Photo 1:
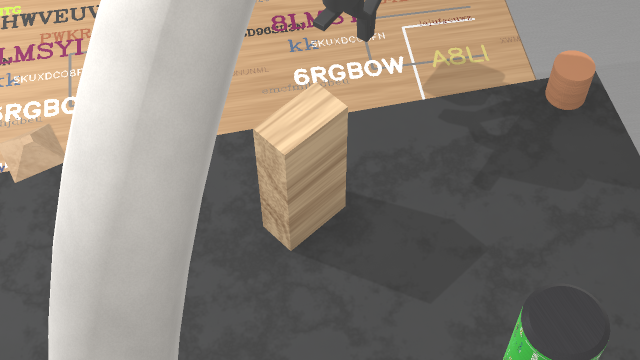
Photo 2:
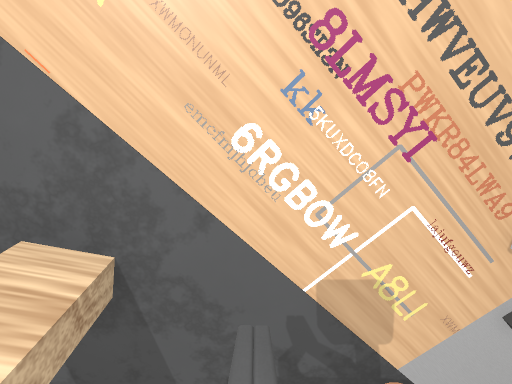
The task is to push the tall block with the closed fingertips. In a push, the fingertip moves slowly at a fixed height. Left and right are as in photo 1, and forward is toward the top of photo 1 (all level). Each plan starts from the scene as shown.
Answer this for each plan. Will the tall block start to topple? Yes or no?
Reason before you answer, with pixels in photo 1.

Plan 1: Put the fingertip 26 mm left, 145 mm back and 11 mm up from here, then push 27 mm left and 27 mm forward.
Center of mass: (302, 170)
Path: (335, 172) to (298, 142)
The push is 96 mm up, and the edge of the base is 16 mm past the center of mass.
Tipping takes table friction over about 0.2, and most tables have more.
Answer: Yes

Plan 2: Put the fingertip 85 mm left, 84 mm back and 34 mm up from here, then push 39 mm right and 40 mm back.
Center of mass: (302, 170)
Path: (254, 86) to (307, 128)
The push is 119 mm up, and the edge of the base is 16 mm past the center of mass.
Tipping takes table friction over about 0.1, and most tables have more.
Answer: Yes
